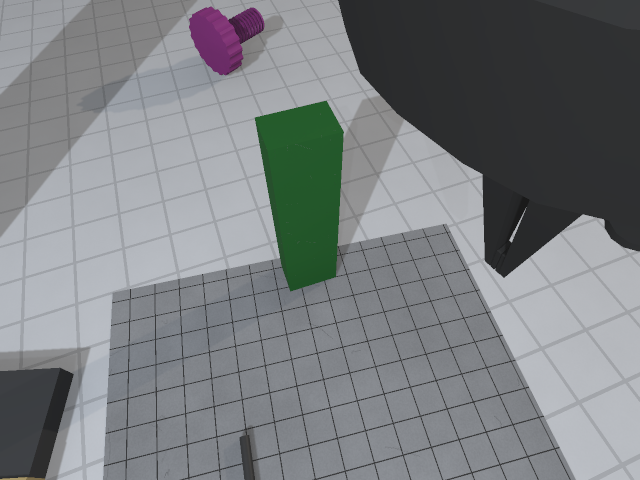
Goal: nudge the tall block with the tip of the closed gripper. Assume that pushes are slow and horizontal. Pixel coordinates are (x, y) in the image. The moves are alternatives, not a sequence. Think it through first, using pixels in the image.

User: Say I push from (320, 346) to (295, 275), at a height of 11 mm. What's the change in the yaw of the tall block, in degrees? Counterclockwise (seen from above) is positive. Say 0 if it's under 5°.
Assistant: Center of mass: (304, 215)
Looking along the push, its line passes 9 mm left of the center of mass.
Pushing on the left turns it clockwise.
Answer: -20

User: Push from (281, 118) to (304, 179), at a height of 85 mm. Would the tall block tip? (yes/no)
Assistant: Center of mass: (304, 215)
The push is 85 mm up, and the edge of the base is 9 mm past the center of mass.
Tipping takes table friction over about 0.1, and most tables have more.
Answer: yes

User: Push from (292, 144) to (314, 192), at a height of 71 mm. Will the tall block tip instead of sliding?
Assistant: Center of mass: (304, 215)
The push is 71 mm up, and the edge of the base is 9 mm past the center of mass.
Tipping takes table friction over about 0.1, and most tables have more.
Answer: Yes.

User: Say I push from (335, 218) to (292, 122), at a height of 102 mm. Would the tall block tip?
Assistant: Center of mass: (304, 215)
The push is 102 mm up, and the edge of the base is 9 mm past the center of mass.
Tipping takes table friction over about 0.1, and most tables have more.
Answer: Yes
